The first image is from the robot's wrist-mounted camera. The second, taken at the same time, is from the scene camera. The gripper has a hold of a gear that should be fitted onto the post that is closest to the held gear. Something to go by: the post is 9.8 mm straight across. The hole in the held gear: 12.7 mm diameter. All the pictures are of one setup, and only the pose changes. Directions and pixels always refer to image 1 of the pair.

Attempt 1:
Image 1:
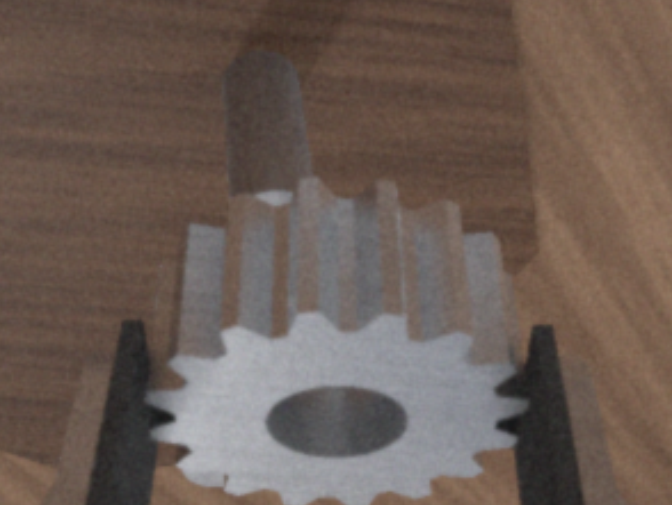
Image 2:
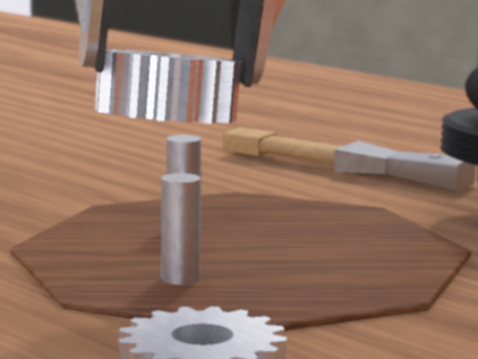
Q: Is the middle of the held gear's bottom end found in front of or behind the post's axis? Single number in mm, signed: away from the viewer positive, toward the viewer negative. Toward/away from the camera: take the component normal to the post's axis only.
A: -5.5

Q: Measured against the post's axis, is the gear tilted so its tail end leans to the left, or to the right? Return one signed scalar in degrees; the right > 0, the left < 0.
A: -6.0

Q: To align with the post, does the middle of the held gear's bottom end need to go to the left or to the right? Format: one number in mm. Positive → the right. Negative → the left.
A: -5.1

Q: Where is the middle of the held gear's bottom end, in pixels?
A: (334, 296)

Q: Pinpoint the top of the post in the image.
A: (275, 223)

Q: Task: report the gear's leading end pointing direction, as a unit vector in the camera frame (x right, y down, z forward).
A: [-0.01, -0.63, 0.78]

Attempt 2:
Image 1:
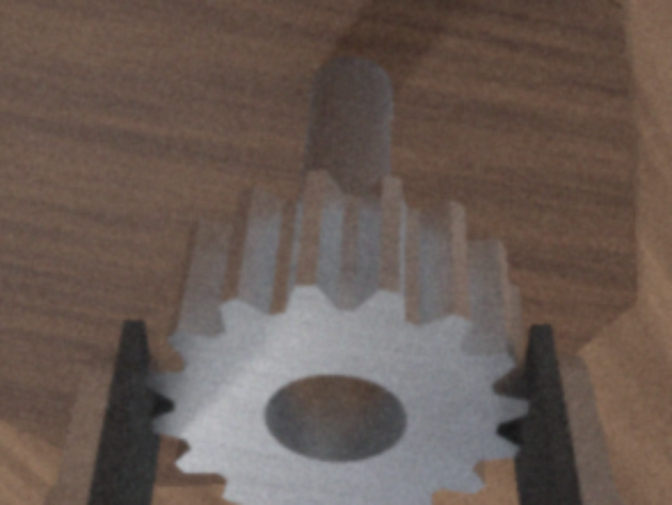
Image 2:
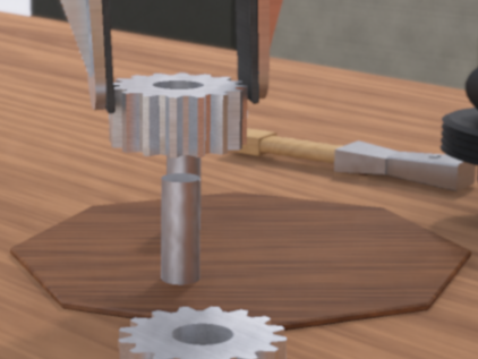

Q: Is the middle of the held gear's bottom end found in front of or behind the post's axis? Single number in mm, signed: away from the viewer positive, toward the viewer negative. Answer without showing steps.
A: 0.7

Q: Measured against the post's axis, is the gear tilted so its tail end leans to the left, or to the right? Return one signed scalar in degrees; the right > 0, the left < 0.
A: 0.0

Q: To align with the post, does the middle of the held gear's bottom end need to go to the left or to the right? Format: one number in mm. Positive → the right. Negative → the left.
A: -0.5

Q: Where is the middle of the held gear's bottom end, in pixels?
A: (342, 305)

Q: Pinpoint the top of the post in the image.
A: (341, 238)

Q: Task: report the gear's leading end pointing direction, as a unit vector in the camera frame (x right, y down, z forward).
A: [0.05, -0.52, 0.85]

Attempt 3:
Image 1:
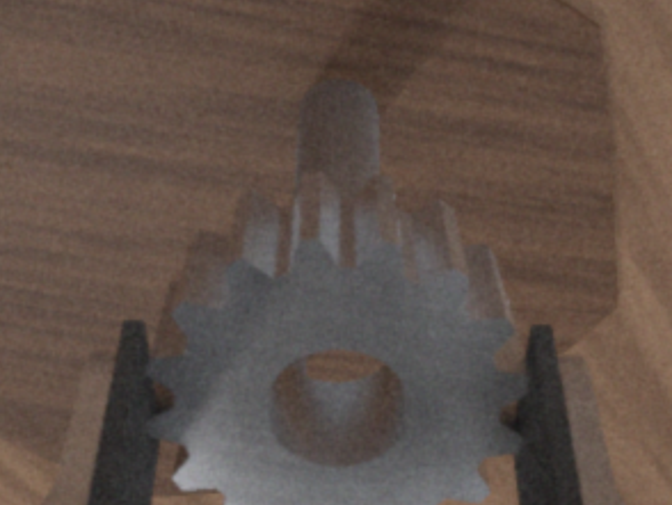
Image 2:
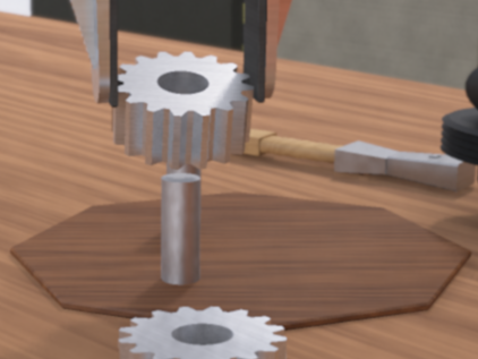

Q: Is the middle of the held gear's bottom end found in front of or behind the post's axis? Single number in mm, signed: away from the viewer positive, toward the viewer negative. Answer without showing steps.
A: -1.1

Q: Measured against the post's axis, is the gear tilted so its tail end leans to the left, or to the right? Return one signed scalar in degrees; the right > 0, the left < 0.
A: 0.5

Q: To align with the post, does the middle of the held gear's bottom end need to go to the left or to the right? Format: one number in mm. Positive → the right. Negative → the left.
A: -0.2

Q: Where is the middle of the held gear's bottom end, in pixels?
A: (337, 329)

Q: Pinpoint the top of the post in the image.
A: (336, 259)

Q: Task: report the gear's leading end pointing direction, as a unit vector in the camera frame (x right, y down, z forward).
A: [0.00, -0.26, 0.97]
